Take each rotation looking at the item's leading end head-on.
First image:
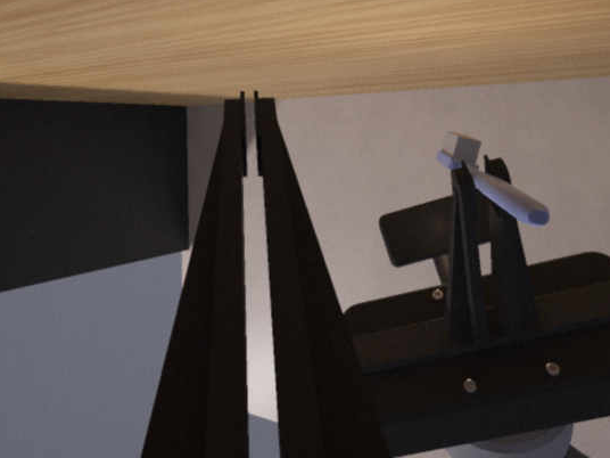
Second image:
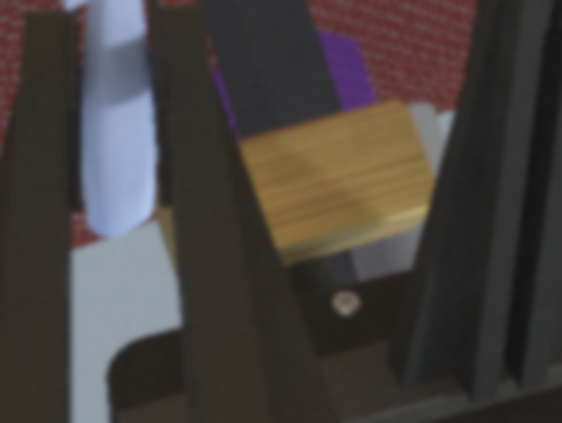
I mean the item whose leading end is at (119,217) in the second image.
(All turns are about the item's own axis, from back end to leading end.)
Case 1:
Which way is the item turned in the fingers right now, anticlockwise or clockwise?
clockwise
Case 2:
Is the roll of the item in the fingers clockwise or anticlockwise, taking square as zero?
clockwise
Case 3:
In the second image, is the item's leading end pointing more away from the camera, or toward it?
away
